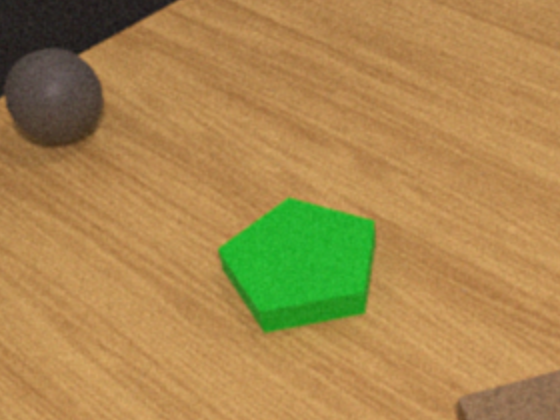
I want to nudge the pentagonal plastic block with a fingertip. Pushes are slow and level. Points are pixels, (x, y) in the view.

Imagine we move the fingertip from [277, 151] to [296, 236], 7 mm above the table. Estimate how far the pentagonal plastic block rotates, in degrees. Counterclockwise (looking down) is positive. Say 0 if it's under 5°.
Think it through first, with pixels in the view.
In the view, it goes mostly down.
The center of mass is at [302, 263].
The push's line passes through the center of mass.
Pushing down, through the center of mass, slides it with almost no turn.
Answer: 0
